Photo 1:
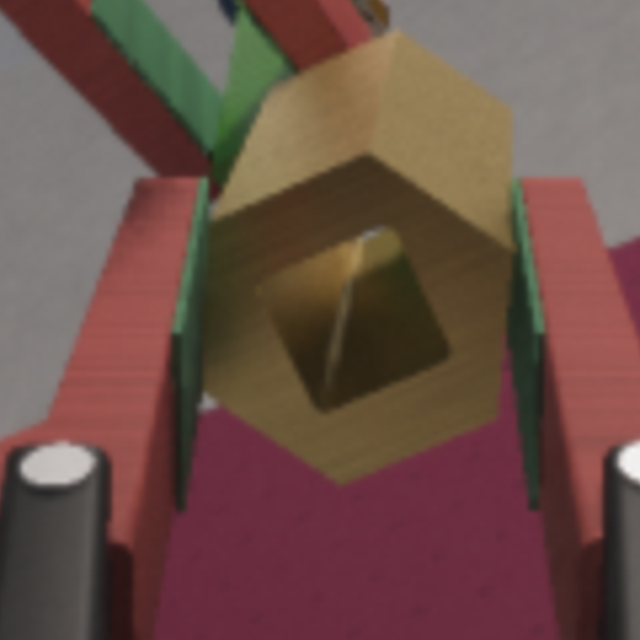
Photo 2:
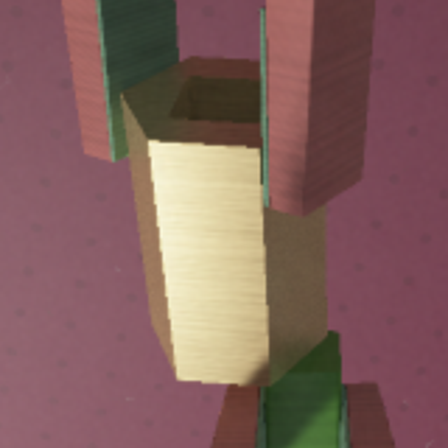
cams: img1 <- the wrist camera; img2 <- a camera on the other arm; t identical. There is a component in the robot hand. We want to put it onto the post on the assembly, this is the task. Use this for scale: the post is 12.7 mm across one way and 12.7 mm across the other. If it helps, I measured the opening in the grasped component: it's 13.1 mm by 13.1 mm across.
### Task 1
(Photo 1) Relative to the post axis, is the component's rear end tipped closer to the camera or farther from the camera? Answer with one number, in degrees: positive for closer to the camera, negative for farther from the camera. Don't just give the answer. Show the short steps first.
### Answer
Leading end at [386, 164]
30 mm back along its center line: [366, 262]
If it were straight, that would be at [389, 303]
The difference has a component of 38.1 px closer to the camera
At about 9.75 px/mm, that's 38.1 / 9.75 = 3.9 mm
Its rear end leans asin(3.9 / 30) = 7° that way, so its leading end points farther from the camera
Answer: 7
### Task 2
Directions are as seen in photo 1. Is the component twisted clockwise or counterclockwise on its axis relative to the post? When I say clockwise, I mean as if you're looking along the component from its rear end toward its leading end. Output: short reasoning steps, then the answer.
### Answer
Across its leading end, its midline runs from [269, 216] to [504, 111]
Matched to the post, that would run from [278, 231] to [496, 96]
So it's rolled about 8° clockwise
Answer: Clockwise
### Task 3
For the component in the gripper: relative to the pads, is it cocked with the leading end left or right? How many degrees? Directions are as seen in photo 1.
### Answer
4 degrees right
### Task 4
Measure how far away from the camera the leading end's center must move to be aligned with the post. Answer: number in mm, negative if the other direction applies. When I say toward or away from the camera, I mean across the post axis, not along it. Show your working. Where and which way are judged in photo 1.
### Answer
Photo 1: leading end at [386, 164], post at [287, 184]
Photo 2: leading end at [238, 331], post at [302, 351]
Let g be the gap along the axis, d the offset away from photo 1's camera, and s the offset to the right in photo 1
s ≈ 10.6 mm
In photo 1 it looks -2.9 mm out along the axis: 0.43 g + 0.9 d - 0.05 s = -2.9
In photo 2 it looks 3.5 mm out along the axis: 0.83 g + 0.45 d + 0.32 s = 3.5
Solving: g = 2.1 mm, d = -3.6 mm
Answer: 3.6
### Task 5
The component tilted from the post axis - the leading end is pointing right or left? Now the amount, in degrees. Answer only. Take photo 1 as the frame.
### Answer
4 degrees right
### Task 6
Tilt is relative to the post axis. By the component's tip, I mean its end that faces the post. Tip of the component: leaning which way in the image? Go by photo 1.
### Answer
Right
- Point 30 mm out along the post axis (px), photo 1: [275, 324]
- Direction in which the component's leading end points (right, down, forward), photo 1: [0.04, -0.16, 0.99]
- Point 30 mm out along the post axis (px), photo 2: [302, 188]
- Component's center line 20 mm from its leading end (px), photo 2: [232, 235]
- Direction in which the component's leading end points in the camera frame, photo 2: [-0.02, 0.80, 0.60]
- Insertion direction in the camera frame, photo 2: [-0.03, 0.88, 0.47]
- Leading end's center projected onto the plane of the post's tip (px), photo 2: [239, 341]
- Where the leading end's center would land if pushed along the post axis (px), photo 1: [386, 156]
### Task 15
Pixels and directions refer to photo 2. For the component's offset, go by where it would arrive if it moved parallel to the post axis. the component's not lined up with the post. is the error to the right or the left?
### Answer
to the left
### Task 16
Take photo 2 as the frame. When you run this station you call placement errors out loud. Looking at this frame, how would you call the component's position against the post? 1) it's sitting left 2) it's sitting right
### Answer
1
